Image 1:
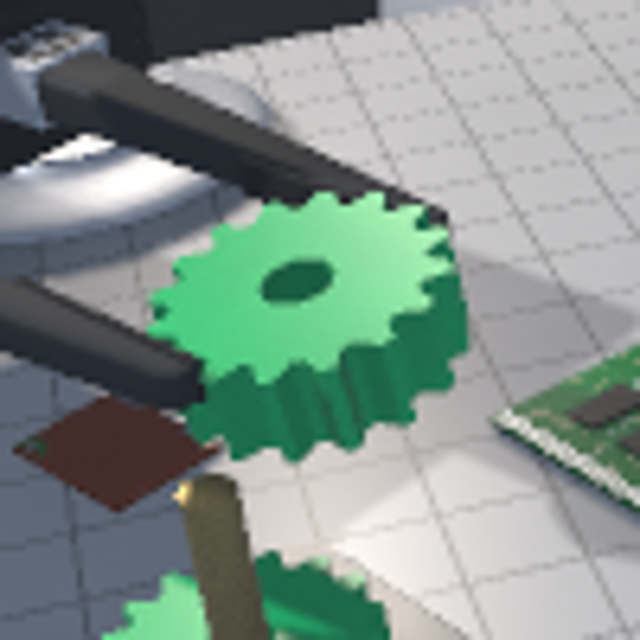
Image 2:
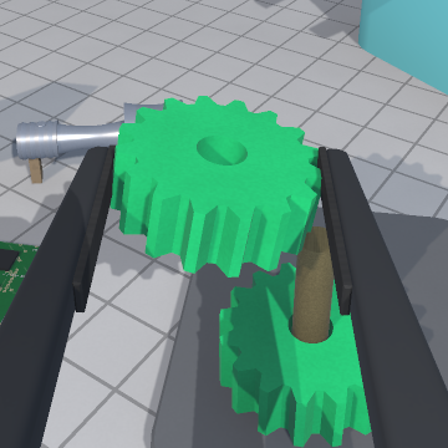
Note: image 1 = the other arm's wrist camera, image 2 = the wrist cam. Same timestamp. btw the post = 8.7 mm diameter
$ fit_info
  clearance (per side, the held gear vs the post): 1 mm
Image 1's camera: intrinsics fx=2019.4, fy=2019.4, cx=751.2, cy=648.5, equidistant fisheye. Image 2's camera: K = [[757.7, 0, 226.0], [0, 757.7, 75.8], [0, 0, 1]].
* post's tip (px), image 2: (317,239)
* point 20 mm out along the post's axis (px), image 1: (181,367)
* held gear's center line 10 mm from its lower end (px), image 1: (304,305)
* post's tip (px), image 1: (207,491)

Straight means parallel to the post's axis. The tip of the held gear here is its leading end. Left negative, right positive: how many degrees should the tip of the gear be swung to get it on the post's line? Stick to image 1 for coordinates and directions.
-7°

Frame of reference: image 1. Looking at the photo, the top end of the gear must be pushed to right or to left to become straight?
right

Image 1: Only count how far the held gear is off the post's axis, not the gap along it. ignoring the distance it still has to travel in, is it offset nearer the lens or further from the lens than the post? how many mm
further from the lens, 13.5 mm

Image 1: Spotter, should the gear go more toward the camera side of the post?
Yes
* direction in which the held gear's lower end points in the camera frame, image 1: [0.10, 0.68, 0.73]
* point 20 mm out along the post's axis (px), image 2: (323,164)
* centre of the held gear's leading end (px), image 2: (211,204)
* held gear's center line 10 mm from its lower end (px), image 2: (218,166)
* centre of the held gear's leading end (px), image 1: (321,360)
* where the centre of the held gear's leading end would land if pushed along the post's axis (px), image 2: (211,236)
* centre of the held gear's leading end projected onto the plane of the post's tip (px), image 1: (330,414)

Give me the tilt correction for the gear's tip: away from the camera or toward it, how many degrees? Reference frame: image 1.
Toward the camera, 6°

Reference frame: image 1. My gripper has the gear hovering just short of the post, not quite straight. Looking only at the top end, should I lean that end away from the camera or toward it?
Away from the camera.
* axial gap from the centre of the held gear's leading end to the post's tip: 0.90 cm

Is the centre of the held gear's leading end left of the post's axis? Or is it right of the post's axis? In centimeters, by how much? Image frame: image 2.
left, 2.33 cm

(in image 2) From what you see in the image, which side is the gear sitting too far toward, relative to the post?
The left
